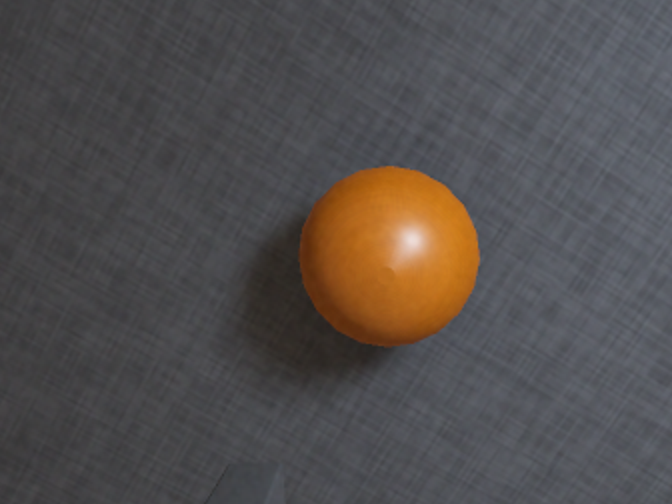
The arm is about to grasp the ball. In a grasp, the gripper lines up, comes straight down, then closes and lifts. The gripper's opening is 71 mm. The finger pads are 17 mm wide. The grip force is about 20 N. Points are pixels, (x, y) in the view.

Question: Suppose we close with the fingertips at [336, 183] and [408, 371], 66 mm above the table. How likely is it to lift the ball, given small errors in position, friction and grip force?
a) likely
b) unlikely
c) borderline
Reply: b
